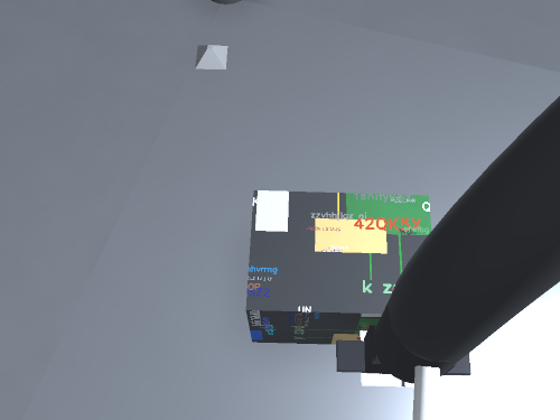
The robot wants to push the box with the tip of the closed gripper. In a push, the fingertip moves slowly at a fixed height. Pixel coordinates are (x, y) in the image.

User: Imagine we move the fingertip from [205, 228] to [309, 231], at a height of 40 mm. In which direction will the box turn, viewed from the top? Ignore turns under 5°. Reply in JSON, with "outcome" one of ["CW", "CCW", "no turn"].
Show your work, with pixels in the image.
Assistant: In the image, it goes mostly right.
The center of mass is at [337, 271].
The push's line passes above the center of mass.
Pushing right, above the center of mass, turns it clockwise.
Answer: {"outcome": "CW"}
